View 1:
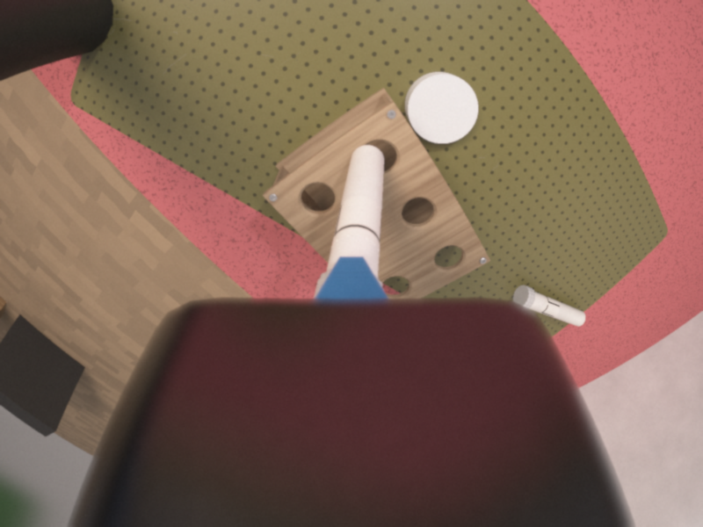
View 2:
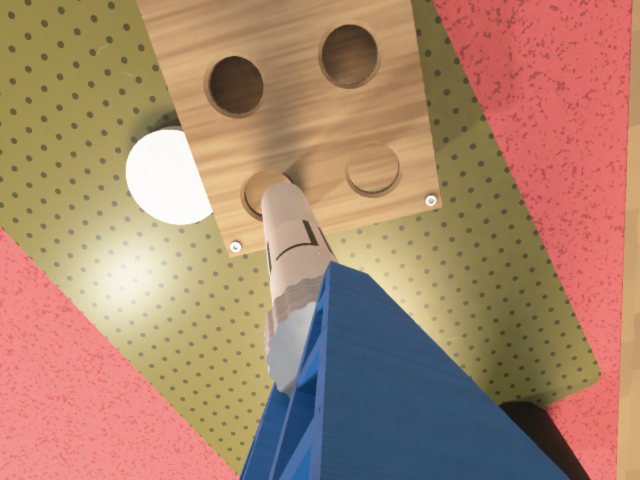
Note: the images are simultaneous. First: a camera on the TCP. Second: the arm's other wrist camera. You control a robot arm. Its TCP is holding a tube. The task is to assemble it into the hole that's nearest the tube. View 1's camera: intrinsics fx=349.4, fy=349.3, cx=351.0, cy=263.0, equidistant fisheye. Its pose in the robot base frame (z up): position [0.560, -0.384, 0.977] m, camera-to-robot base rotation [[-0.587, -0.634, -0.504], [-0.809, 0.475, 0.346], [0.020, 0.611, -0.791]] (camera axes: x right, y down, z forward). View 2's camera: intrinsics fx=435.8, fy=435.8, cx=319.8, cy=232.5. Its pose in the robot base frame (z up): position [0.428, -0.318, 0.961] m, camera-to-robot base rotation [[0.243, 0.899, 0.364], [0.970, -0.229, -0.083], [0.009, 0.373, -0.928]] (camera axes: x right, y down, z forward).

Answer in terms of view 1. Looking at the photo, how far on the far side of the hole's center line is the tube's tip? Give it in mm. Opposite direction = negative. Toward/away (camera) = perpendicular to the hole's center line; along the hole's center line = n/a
-2

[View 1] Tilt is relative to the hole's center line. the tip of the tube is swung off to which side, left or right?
right

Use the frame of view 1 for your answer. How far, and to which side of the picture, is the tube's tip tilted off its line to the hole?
8° to the right

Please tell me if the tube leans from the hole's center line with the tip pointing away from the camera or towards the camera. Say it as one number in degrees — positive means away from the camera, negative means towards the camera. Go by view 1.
-4

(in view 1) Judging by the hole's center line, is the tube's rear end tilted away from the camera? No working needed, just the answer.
Yes
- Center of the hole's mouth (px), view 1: (379, 158)
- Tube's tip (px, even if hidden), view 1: (367, 159)
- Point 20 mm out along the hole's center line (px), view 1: (382, 170)
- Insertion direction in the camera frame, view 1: [-0.02, -0.61, 0.79]
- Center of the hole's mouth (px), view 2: (268, 195)
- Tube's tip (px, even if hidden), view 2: (283, 203)
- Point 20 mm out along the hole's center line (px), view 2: (264, 209)
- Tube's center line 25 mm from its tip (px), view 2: (288, 218)
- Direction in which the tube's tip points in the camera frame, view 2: [-0.16, -0.32, 0.93]
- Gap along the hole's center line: 2 mm
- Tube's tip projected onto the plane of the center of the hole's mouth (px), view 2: (283, 202)
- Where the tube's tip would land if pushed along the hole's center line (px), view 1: (367, 158)
